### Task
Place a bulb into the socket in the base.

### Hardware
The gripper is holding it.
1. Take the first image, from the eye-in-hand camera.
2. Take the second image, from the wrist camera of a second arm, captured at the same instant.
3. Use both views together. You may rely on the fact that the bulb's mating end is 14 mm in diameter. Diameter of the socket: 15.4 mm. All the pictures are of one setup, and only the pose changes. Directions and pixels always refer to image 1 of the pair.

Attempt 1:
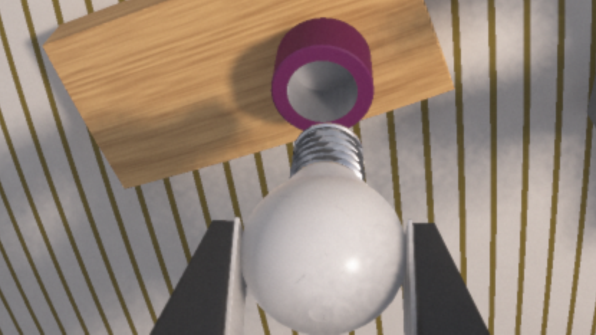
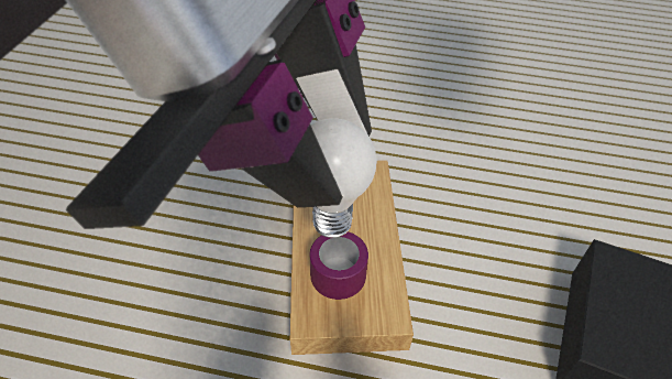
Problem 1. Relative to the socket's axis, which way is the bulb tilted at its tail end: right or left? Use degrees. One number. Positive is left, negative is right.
1
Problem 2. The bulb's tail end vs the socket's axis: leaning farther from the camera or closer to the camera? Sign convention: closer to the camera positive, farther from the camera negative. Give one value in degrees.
0
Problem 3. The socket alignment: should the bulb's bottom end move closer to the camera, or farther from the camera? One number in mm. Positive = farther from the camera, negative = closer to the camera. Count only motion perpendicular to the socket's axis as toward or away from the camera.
-2
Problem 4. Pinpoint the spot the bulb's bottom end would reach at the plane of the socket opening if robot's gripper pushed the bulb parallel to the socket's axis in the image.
(329, 101)

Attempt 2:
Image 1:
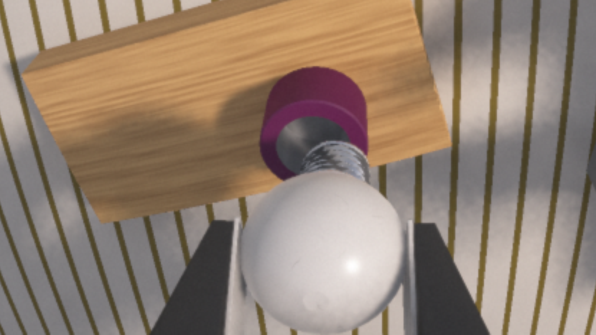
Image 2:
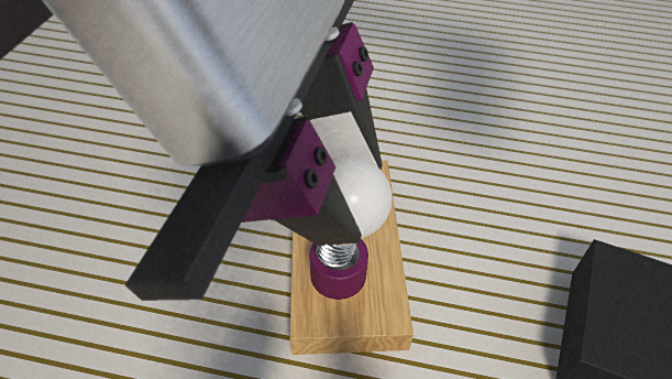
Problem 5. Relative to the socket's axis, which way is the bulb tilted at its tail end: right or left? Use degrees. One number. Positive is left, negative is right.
3
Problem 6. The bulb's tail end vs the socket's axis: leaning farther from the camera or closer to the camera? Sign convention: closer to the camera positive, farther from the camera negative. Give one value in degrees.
9
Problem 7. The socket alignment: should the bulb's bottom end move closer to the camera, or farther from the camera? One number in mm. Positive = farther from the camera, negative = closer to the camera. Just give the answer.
-1
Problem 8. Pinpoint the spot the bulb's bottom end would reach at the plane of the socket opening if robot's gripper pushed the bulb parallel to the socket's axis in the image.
(336, 151)

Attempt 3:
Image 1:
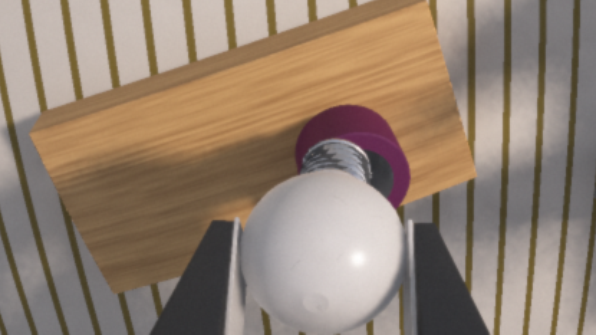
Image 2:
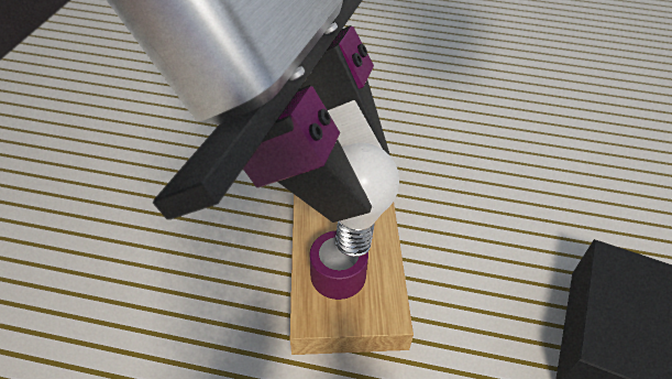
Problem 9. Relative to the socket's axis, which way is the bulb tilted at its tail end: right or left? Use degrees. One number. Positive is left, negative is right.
11
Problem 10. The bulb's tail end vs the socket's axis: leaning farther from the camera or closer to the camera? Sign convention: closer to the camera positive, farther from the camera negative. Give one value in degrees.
3
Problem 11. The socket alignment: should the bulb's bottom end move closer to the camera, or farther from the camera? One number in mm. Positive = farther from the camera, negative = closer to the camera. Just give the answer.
5
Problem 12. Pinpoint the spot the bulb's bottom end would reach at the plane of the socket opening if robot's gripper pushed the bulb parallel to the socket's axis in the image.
(335, 165)

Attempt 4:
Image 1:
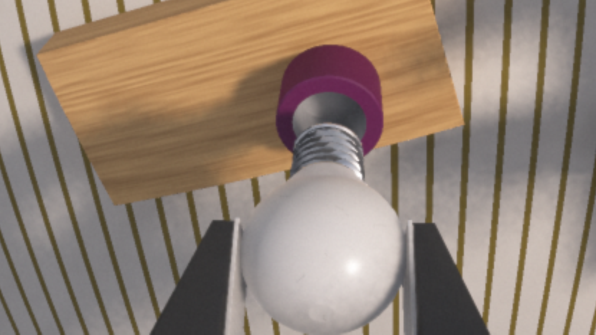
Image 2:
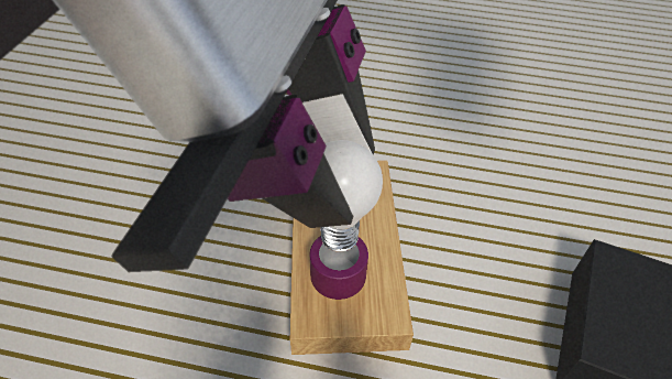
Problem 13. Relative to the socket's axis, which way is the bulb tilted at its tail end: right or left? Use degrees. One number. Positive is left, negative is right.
0
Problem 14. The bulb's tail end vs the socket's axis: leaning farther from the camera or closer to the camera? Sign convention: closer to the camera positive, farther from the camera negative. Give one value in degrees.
0
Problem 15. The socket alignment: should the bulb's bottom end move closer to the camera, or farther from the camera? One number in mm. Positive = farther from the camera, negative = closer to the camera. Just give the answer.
0
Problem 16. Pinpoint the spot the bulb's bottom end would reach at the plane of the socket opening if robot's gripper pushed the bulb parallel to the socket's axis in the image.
(329, 124)
